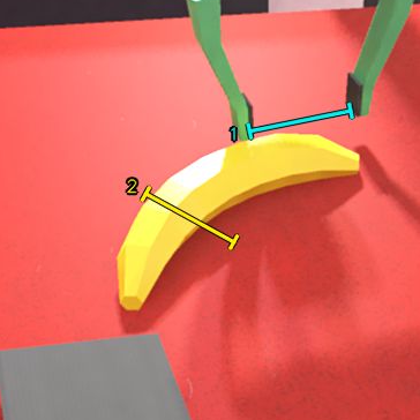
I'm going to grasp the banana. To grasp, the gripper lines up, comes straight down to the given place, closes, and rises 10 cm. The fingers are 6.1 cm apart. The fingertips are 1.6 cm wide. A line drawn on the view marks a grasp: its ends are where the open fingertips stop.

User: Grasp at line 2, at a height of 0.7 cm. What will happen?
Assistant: It's held firmly, and lifts cleanly.
